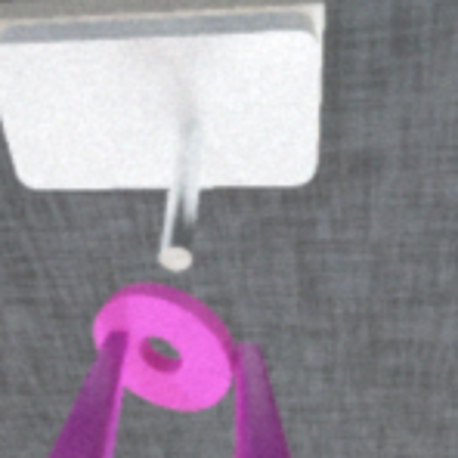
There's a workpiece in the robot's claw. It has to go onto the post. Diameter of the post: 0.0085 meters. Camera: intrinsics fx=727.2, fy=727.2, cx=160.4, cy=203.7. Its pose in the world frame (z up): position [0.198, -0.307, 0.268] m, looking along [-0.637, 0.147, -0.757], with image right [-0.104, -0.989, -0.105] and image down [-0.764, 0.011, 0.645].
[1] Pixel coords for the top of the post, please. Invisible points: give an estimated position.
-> [175, 258]
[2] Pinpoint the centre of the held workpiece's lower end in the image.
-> [168, 341]
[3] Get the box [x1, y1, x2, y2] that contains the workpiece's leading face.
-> [103, 282, 236, 395]
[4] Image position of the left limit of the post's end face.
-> [159, 256]
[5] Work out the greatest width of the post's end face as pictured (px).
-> 32
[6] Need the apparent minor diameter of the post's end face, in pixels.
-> 23
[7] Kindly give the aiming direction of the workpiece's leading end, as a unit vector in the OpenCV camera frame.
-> [0.40, -0.51, 0.76]
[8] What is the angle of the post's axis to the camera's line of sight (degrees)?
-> 45
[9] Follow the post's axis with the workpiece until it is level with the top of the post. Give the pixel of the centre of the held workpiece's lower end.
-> [178, 256]
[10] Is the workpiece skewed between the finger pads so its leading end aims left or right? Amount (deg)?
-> Unclear from this view: probably between 8° right and 43° right. A closer look or another angle would help.
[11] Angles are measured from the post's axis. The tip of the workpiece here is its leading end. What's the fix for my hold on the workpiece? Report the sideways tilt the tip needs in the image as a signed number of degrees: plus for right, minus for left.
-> -18°
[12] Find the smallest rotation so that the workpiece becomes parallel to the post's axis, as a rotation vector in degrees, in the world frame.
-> [17, -8, 0]
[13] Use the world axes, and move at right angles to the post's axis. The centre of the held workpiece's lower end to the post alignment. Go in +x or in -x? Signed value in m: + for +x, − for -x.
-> -0.0008
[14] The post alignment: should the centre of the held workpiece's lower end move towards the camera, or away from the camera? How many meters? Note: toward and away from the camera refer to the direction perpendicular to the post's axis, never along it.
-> 0.0010 m away
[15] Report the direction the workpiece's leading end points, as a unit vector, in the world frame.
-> [-0.13, -0.29, -0.95]
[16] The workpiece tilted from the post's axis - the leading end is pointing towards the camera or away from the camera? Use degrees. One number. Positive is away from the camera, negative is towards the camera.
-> 5
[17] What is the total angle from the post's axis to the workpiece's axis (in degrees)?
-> 19
